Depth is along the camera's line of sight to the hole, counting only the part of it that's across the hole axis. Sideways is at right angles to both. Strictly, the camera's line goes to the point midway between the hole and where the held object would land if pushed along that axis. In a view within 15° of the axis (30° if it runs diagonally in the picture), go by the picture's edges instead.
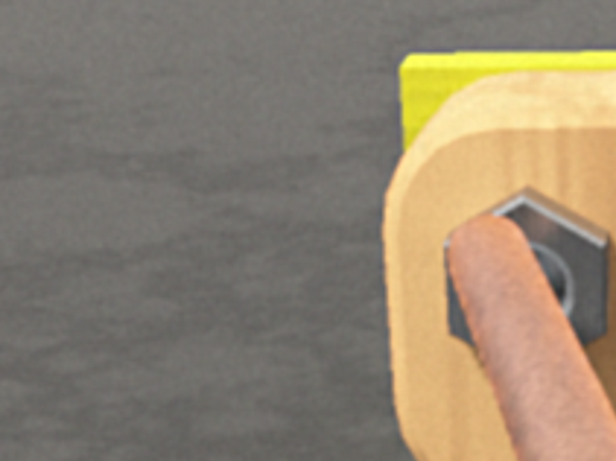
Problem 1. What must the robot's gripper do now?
Tilt the gripped pipe's rear end 12° left and 5° farther from the camera, pivoting on its leading end. Shift the gripped pipe 4.6 mm right and 4.5 mm farther from the camera. Then guide it straight in.
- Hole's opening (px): (525, 290)
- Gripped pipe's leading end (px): (487, 255)
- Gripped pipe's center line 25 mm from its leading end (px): (522, 336)
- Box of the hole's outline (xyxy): [484, 250, 565, 330]
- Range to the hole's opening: 18.8 cm
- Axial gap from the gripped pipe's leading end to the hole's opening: 8.4 mm
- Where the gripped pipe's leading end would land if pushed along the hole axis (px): (498, 231)
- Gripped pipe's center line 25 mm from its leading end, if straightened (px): (450, 339)
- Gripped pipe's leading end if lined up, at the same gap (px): (516, 316)
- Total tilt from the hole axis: 14°
